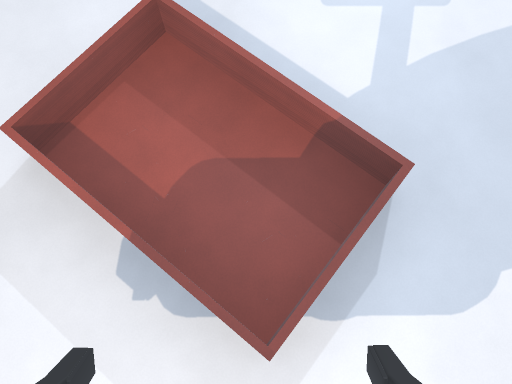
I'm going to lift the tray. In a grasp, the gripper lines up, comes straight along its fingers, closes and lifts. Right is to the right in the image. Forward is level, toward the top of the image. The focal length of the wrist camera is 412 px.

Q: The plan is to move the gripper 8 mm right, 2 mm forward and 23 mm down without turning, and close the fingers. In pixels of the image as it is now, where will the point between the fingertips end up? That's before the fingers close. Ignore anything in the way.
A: (252, 350)

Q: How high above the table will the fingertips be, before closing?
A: 16 mm

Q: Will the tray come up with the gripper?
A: No

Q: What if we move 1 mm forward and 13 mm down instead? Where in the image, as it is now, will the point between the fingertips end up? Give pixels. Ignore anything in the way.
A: (232, 355)
